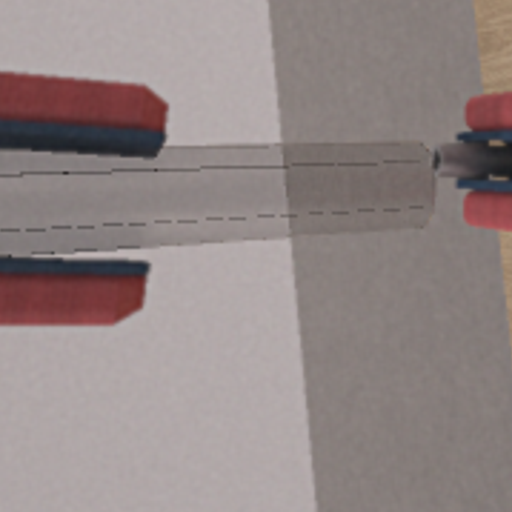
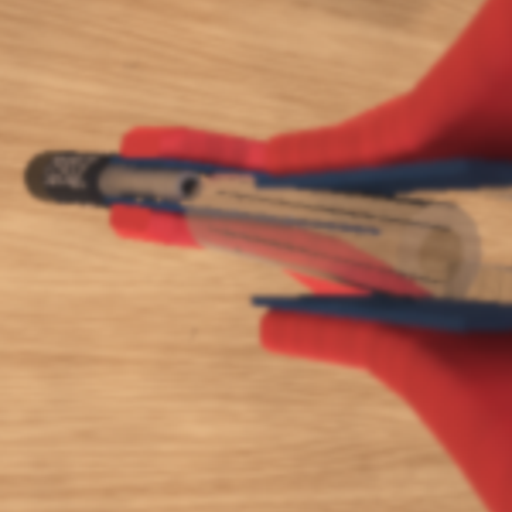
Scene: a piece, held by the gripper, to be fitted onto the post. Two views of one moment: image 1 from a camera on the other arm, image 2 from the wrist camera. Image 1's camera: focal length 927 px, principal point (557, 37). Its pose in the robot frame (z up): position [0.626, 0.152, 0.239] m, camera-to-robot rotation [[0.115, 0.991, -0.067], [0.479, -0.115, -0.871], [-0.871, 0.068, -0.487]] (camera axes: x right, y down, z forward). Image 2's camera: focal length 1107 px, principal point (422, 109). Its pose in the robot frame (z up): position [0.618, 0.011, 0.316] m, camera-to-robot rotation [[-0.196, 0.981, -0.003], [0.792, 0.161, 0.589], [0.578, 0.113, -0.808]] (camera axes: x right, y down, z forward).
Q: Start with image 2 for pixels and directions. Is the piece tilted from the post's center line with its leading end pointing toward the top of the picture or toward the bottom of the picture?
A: Up
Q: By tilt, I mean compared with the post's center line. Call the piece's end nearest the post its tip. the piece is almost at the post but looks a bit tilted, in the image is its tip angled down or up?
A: its tip is angled up.
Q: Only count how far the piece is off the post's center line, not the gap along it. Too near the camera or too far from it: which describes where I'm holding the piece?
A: Too far from it.
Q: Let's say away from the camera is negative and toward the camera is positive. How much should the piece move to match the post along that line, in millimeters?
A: +3 mm
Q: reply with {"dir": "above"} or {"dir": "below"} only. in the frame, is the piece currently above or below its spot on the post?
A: {"dir": "below"}
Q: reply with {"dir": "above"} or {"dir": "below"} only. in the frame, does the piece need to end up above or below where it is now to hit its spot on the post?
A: {"dir": "above"}
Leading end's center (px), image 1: (421, 184)
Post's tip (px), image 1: (436, 160)
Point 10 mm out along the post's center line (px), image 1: (337, 159)
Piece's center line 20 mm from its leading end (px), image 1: (201, 194)
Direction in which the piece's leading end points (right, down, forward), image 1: [0.88, 0.03, 0.47]
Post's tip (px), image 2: (189, 186)
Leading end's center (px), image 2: (221, 212)
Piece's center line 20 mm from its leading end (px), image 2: (314, 230)
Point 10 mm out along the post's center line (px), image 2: (230, 189)
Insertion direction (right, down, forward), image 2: [-0.59, 0.03, 0.81]
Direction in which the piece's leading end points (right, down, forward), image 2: [-0.59, -0.01, 0.81]
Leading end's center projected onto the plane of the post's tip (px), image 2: (211, 211)
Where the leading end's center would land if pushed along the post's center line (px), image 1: (446, 184)
